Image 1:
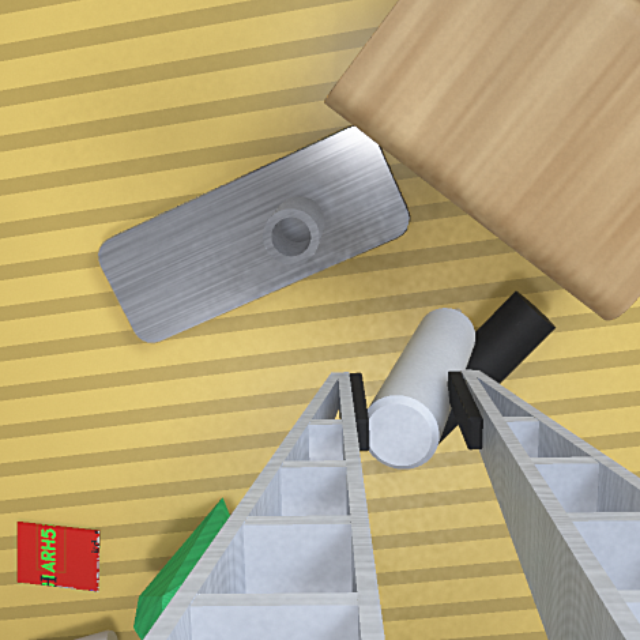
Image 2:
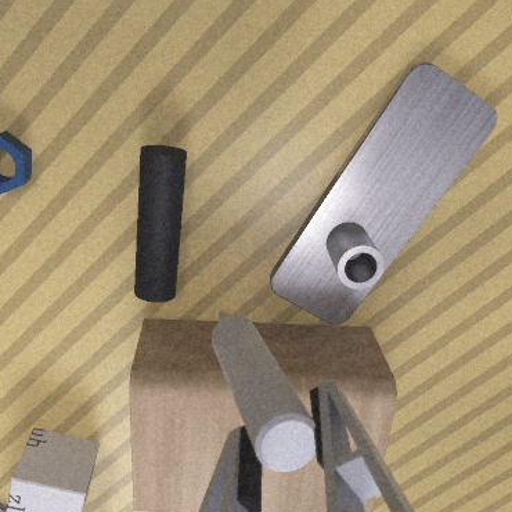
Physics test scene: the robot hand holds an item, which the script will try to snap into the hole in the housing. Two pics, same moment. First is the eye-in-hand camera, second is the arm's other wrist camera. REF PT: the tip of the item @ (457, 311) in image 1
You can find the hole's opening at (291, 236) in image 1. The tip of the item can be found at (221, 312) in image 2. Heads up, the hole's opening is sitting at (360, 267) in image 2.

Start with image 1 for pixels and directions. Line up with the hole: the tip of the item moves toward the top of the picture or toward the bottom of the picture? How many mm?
Up, 15.2 mm
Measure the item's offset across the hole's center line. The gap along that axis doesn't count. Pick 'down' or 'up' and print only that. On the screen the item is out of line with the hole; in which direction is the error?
down
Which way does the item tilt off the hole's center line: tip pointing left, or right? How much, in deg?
Right, 11.5 degrees
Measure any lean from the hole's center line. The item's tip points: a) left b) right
b
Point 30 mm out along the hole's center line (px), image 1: (277, 261)
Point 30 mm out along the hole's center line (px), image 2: (383, 311)
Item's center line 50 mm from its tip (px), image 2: (258, 385)
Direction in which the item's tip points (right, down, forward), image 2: [-0.14, -0.37, 0.92]
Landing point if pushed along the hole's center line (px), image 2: (221, 298)
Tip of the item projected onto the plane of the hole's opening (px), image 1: (454, 301)
